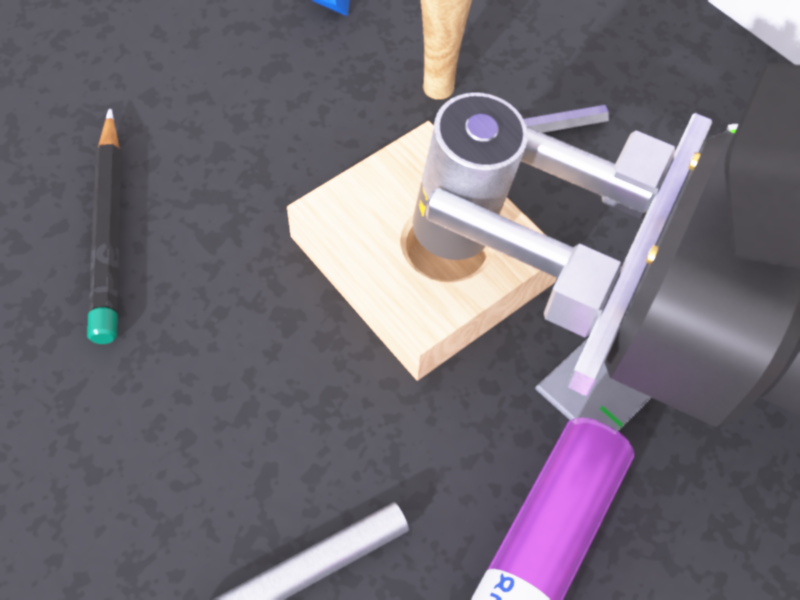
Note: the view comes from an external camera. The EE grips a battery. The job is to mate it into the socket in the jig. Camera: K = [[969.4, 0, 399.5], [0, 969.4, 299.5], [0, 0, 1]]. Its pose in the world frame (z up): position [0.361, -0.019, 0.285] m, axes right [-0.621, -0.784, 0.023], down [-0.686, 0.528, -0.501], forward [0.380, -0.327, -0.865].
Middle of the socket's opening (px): (447, 241)
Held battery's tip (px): (452, 225)
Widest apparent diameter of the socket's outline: 83 px
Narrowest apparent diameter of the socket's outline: 69 px
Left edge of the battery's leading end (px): (412, 218)
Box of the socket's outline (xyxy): [406, 207, 488, 277]
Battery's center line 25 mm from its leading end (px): (465, 181)
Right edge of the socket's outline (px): (488, 246)
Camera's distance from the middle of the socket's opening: 32.1 cm
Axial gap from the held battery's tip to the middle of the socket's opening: 11 mm
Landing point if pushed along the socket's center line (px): (449, 244)
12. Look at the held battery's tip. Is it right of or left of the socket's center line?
Right
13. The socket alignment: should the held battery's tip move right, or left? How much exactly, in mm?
1 mm left
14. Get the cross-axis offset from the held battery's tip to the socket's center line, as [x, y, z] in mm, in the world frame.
[1.3, 0.0, 0.0]
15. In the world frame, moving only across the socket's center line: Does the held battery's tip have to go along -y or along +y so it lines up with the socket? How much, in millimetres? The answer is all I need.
0 mm
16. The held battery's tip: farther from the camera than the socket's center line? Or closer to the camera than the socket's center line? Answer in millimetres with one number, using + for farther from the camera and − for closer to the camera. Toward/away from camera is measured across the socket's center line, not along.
-1
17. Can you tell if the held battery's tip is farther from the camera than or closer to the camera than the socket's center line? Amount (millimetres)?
1 mm closer
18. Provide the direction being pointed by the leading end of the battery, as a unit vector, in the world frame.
[0.09, 0.04, -0.99]
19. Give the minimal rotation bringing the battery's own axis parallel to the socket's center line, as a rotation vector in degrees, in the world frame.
[-3, 5, 0]
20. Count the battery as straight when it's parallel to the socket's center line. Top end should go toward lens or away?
away
